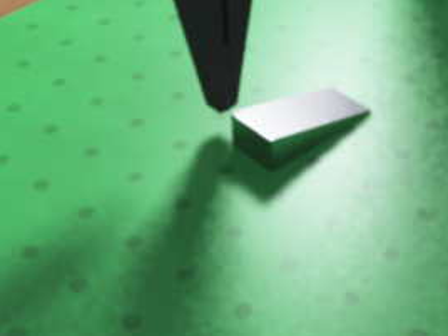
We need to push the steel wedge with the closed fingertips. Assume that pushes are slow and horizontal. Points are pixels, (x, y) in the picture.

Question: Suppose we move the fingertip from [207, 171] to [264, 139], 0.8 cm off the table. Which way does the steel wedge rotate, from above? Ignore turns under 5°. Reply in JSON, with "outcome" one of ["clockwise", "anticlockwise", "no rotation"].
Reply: {"outcome": "no rotation"}
